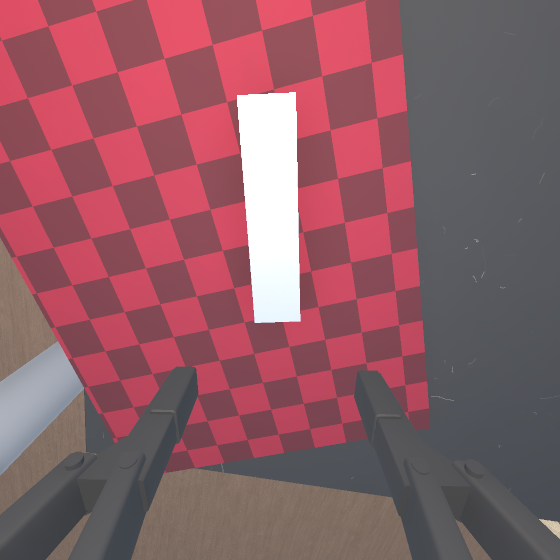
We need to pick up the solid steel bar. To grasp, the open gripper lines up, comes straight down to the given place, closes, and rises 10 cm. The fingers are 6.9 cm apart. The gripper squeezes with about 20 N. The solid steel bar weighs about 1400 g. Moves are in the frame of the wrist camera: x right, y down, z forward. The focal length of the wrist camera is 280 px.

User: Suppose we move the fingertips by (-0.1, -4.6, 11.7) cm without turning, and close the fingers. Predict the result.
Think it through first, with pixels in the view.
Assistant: Open fingertips: (236, 277) and (316, 279)
Their height above the table: 1.9 cm
Way in: clear.
The fingers overlap it by 0.7 cm from their tips.
Width at the pads: 4.0 cm
Once gripped, the pads press on it head-on.
Weight: about 1400 g
Center of mass: (273, 220), 4.8 cm horizontally from the middle of where it's gripped
That's more twist than the pads can resist.
Answer: It swings in the fingers, since they grip too far from its center of mass.
